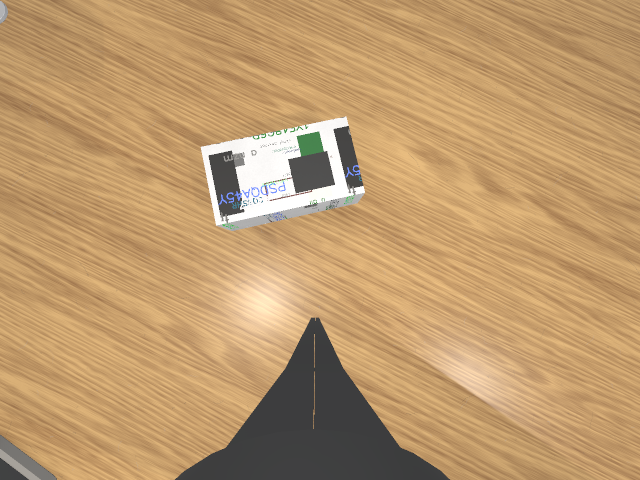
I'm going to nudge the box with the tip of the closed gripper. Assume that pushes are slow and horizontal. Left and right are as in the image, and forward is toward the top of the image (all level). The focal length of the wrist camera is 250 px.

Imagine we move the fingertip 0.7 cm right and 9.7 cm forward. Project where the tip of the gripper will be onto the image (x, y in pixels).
(325, 162)

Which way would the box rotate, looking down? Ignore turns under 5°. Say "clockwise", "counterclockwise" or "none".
counterclockwise

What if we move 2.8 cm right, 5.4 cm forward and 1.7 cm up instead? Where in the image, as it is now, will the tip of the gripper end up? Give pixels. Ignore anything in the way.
(367, 227)
